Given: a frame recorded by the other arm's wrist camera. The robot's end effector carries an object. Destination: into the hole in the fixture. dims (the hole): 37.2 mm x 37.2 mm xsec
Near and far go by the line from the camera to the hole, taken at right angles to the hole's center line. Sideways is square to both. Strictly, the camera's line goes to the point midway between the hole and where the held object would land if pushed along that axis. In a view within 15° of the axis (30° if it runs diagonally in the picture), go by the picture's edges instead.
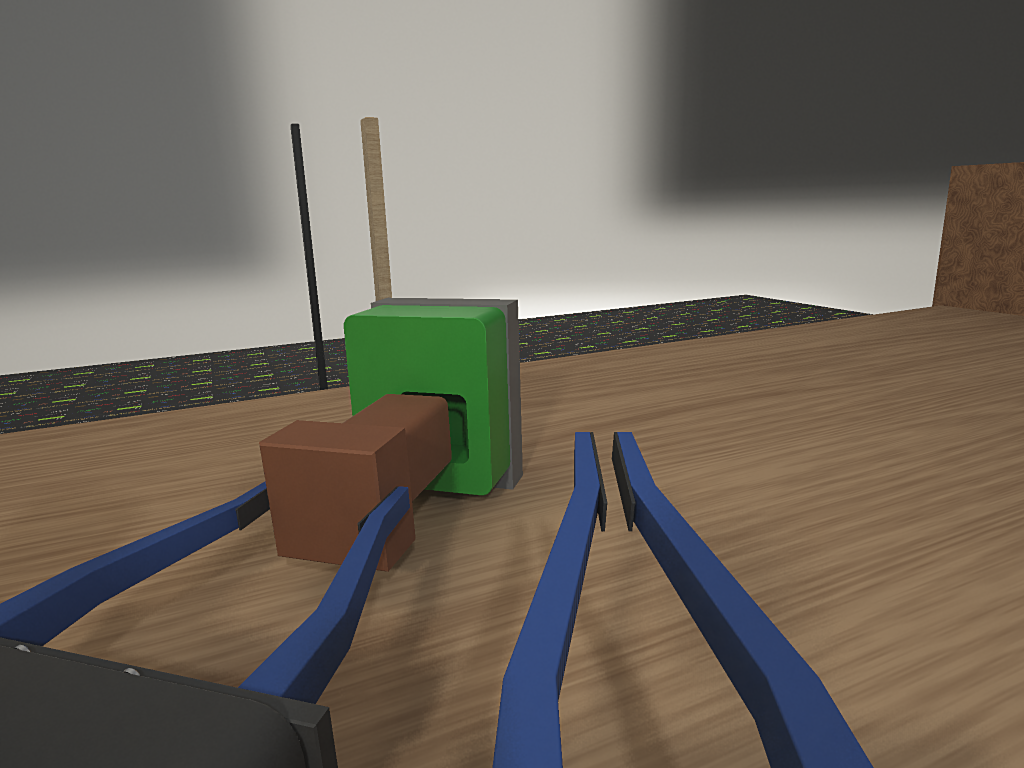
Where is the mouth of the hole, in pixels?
[433, 427]
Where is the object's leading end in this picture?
[417, 428]
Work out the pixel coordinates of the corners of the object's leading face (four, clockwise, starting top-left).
[384, 395], [446, 398], [450, 461], [391, 456]
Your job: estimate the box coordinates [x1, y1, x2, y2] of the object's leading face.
[384, 395, 450, 461]
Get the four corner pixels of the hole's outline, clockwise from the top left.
[398, 391], [466, 395], [469, 464], [403, 458]
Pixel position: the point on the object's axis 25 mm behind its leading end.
[395, 446]
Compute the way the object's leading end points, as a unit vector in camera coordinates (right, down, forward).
[0.29, -0.29, 0.91]
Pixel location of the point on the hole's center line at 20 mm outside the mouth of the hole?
[417, 441]
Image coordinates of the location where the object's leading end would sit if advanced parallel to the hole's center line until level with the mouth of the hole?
[421, 425]
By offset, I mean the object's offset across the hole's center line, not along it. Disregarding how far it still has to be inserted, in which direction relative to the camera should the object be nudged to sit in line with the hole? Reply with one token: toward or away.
toward
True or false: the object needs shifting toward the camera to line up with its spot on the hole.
True
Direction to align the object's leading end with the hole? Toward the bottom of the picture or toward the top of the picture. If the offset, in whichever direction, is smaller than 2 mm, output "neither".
down
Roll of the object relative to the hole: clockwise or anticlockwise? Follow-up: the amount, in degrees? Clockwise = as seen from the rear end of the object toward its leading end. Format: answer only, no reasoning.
0 deg
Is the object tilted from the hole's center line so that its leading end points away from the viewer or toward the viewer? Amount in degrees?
1 deg toward
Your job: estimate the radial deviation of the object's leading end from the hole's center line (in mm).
7.0
